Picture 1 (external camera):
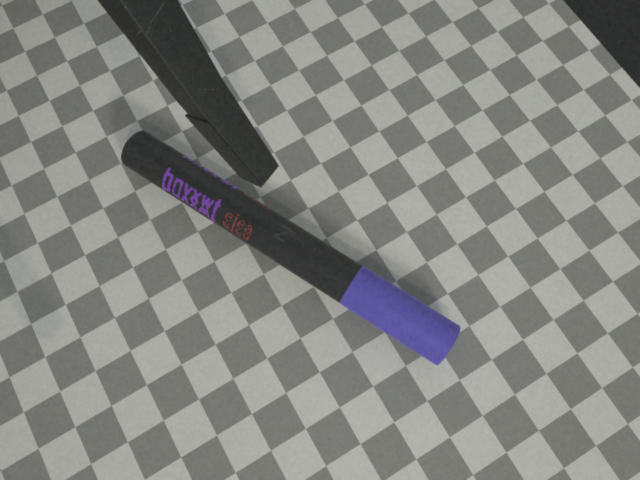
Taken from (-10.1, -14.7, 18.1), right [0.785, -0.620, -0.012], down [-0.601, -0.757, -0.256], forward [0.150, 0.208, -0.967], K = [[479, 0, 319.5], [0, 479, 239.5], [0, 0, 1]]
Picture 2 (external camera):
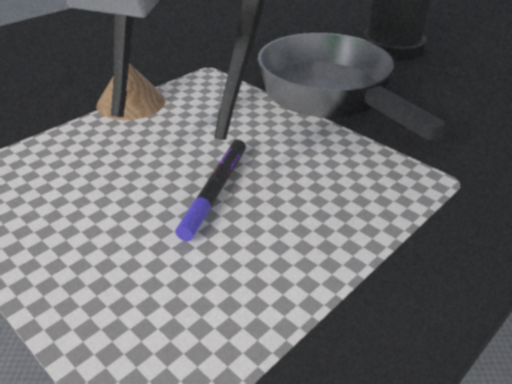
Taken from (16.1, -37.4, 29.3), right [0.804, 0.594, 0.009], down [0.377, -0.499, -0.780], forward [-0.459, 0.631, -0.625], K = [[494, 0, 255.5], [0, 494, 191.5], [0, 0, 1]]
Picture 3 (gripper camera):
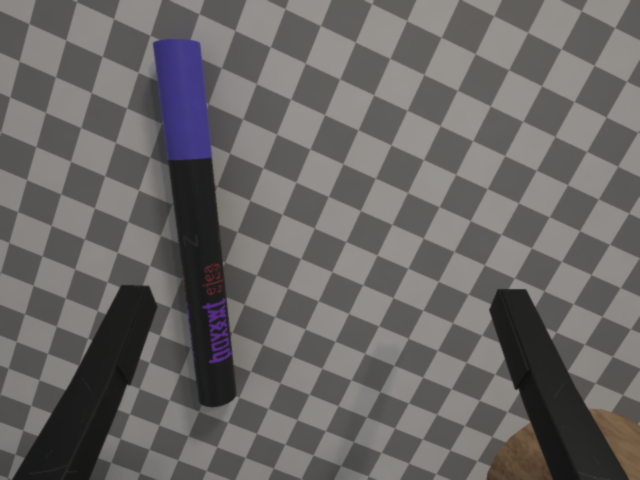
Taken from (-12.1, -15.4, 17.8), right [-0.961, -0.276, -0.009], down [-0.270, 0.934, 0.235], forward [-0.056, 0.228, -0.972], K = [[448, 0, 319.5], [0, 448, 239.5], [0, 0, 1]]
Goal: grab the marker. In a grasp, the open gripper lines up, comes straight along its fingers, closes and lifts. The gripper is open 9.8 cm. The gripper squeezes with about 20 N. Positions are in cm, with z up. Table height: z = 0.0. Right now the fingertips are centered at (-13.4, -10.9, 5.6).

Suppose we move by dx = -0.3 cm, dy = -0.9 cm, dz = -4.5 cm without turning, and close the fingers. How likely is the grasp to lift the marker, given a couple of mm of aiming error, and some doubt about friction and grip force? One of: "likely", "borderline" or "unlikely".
unlikely

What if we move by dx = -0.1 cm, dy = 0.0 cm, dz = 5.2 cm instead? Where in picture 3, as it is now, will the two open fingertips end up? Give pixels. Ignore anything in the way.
(51, 400) and (604, 407)

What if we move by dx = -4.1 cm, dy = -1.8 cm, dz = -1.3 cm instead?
(307, 264) and (620, 267)

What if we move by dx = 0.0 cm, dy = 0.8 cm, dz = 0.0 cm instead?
(148, 320) and (483, 323)

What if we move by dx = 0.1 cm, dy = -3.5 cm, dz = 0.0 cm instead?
(175, 179) and (537, 182)

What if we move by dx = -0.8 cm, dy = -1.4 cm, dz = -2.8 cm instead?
(213, 237) and (498, 239)

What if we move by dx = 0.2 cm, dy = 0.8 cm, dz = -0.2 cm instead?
(143, 314) and (473, 317)

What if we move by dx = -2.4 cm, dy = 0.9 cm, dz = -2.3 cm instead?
(242, 315) and (524, 318)

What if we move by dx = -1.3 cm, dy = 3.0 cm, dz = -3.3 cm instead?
(204, 347) and (464, 349)
